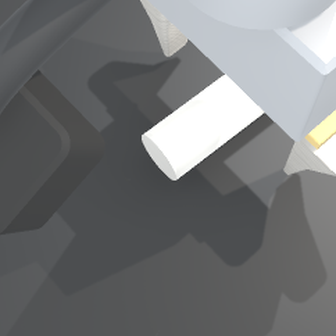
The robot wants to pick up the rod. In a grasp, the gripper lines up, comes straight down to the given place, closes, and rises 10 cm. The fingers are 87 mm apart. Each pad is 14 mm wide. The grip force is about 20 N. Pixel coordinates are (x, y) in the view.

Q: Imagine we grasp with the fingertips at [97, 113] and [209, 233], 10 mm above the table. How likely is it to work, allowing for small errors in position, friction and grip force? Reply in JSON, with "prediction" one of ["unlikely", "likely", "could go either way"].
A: {"prediction": "could go either way"}
